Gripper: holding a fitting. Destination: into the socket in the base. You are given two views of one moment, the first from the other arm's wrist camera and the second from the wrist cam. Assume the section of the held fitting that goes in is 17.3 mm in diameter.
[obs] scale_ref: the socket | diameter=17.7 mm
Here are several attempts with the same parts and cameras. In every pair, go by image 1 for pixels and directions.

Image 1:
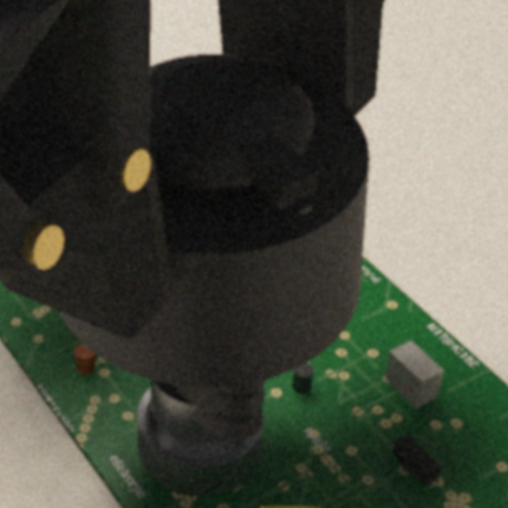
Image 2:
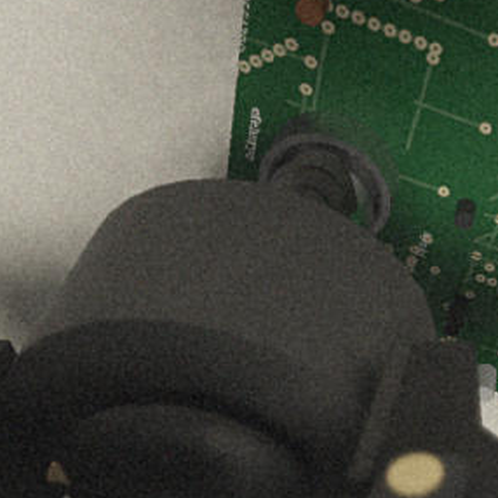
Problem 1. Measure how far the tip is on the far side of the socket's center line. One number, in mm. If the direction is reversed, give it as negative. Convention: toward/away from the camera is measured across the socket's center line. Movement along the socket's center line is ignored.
0.1
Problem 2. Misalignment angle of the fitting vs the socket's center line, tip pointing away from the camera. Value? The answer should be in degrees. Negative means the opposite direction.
0
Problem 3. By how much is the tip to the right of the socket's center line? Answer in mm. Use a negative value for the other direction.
0.1
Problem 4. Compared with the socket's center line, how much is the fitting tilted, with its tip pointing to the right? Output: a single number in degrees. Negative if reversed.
0
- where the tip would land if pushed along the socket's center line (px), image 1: [200, 416]

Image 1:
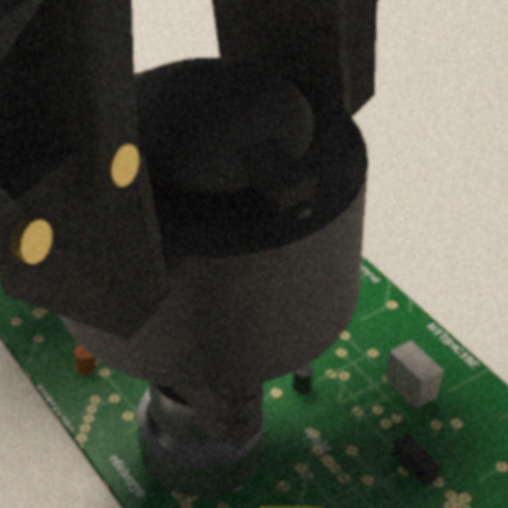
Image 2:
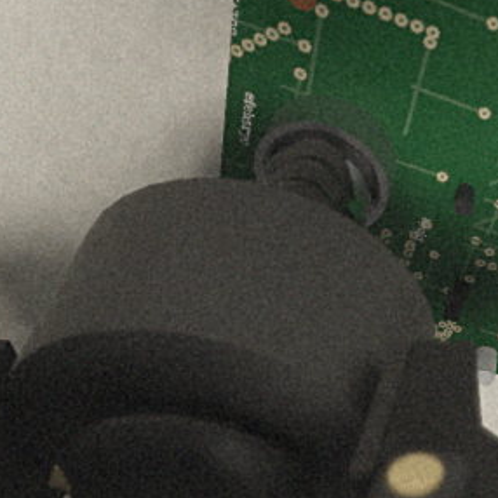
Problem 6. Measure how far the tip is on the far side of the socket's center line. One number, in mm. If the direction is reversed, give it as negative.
0.0
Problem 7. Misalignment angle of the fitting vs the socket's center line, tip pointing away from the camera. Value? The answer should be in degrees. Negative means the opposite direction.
0
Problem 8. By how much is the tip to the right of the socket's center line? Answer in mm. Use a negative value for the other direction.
0.0
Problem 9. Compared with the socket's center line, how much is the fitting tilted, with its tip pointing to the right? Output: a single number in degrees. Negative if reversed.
0
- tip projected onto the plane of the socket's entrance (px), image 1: [200, 416]

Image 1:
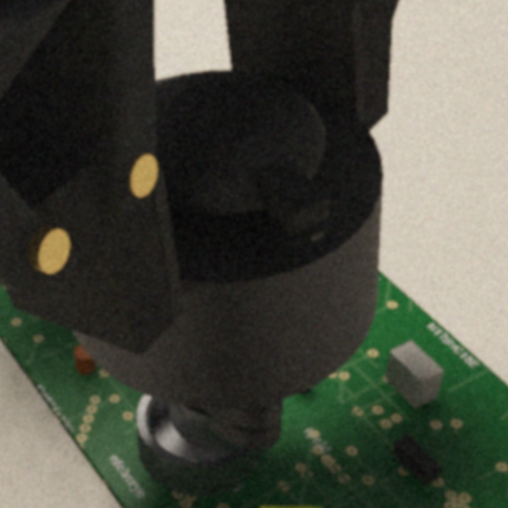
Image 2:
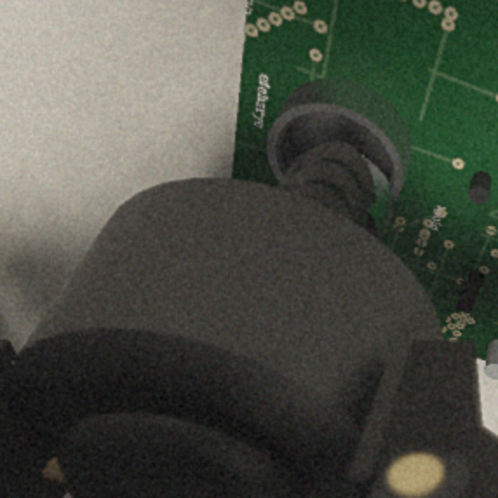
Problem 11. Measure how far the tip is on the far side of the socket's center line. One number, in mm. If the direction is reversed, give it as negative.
-0.9
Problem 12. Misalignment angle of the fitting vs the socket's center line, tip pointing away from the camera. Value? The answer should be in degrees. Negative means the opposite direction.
3
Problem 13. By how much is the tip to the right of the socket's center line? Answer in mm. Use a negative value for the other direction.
3.4
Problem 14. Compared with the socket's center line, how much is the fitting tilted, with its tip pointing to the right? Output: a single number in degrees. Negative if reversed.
2
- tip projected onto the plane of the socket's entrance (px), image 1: [219, 421]

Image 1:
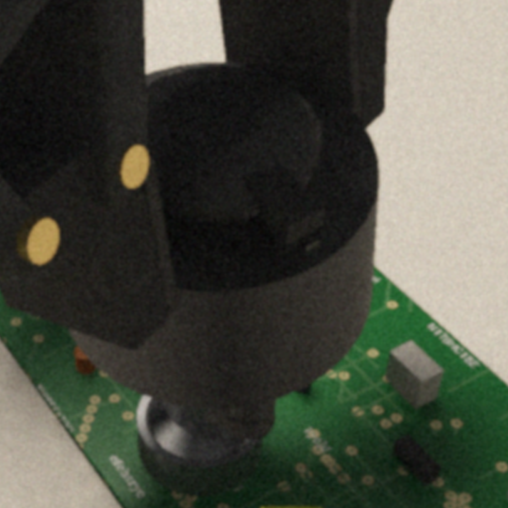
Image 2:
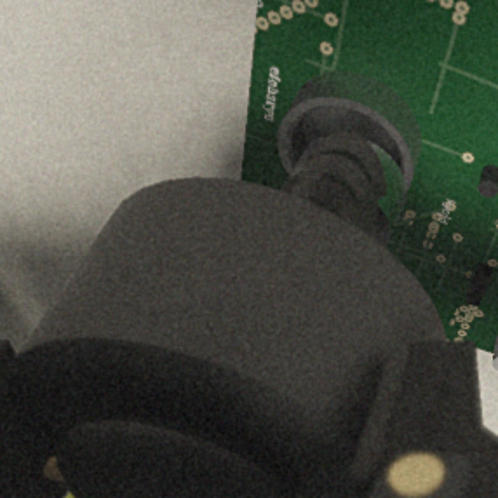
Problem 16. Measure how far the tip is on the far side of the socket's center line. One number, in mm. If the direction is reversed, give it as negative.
1.2
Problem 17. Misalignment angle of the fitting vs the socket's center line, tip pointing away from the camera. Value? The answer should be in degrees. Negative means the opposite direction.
6
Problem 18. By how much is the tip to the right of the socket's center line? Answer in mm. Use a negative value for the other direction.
2.3
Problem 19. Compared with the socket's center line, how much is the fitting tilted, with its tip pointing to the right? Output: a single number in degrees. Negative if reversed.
1
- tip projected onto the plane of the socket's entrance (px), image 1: [213, 411]
